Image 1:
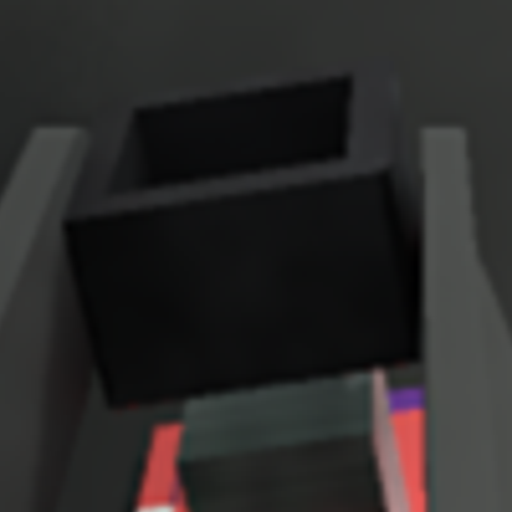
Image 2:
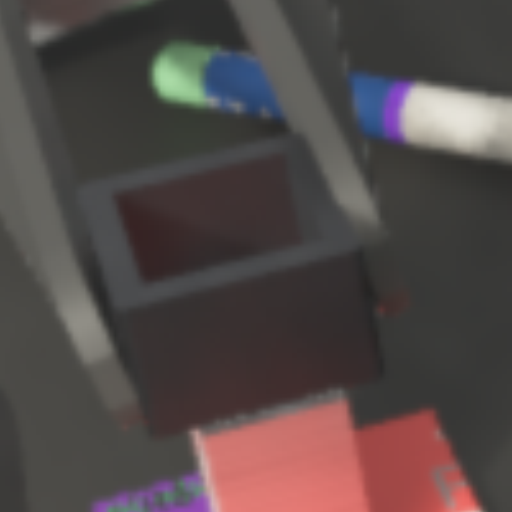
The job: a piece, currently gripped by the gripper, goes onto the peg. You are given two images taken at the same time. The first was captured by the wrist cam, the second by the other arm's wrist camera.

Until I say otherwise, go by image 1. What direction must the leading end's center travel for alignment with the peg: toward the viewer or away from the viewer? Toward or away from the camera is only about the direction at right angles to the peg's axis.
Toward

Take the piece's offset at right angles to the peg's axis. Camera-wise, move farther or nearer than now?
Nearer

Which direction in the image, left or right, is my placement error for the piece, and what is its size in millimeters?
Right, 1.2 mm

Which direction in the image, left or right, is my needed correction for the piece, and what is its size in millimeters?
Left, 1.2 mm
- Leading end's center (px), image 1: [275, 317]
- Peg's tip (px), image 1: [279, 398]
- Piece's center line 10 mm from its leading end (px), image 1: [252, 210]
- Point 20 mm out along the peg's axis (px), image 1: [231, 184]
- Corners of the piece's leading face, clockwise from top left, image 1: [142, 274], [425, 230], [427, 365], [104, 415]
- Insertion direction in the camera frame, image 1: [0.15, 0.91, 0.40]
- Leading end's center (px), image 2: [245, 345]
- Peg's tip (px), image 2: [258, 378]
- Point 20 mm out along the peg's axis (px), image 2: [225, 230]
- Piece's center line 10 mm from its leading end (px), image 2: [228, 270]
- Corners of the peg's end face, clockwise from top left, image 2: [173, 357], [312, 321], [346, 400], [201, 438]
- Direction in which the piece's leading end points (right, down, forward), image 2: [0.07, 0.77, 0.63]
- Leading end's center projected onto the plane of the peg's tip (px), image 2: [255, 392]
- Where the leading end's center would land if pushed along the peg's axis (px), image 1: [290, 383]

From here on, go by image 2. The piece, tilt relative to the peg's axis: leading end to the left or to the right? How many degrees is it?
0°

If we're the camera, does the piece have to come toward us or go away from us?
away from us

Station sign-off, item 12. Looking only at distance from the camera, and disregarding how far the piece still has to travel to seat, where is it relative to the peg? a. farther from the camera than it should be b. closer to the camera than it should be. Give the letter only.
b
